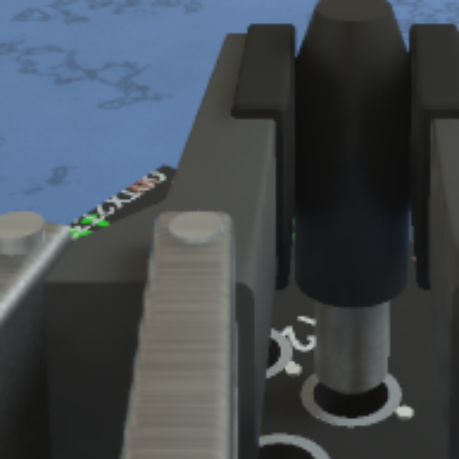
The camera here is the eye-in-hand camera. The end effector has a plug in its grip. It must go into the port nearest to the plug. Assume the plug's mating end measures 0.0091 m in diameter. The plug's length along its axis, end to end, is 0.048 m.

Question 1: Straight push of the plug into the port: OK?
Yes. It's lined up and straight, so slide it straight in.
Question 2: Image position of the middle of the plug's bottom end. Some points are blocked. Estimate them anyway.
(351, 378)
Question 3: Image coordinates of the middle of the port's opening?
(351, 393)
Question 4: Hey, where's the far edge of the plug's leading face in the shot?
(351, 362)
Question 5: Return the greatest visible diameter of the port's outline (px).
76
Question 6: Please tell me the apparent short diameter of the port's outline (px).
48
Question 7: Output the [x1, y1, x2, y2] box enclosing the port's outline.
[313, 370, 389, 418]
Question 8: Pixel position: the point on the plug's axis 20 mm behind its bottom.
(352, 230)
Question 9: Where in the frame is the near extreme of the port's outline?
(351, 418)
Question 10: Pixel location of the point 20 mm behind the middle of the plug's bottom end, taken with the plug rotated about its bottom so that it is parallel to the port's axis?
(351, 229)
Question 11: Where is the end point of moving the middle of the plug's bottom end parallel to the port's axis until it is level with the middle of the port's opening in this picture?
(351, 394)
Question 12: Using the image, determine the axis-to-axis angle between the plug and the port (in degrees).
0.4
